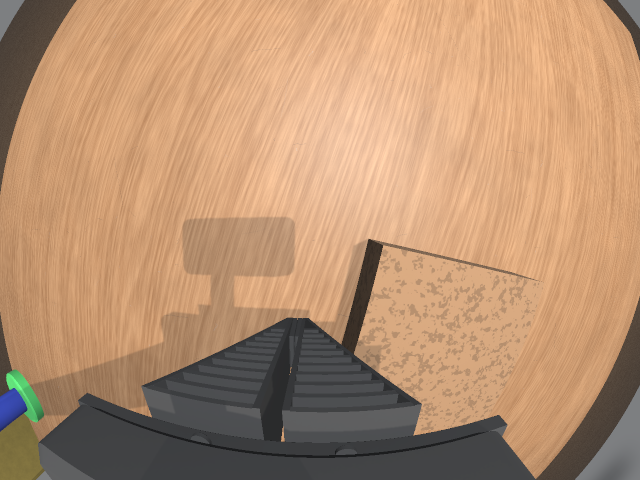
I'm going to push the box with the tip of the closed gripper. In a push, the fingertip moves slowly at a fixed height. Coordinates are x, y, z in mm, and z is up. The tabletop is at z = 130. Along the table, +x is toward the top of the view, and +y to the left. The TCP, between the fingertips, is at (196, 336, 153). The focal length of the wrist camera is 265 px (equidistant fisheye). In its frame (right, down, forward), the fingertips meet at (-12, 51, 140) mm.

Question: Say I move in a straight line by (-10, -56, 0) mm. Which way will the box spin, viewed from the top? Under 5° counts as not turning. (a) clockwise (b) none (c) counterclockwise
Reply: b

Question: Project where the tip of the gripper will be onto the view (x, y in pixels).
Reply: (394, 344)

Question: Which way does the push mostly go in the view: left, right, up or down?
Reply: right

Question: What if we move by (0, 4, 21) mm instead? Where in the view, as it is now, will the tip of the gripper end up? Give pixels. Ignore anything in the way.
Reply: (286, 349)

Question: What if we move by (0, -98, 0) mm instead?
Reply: (459, 322)
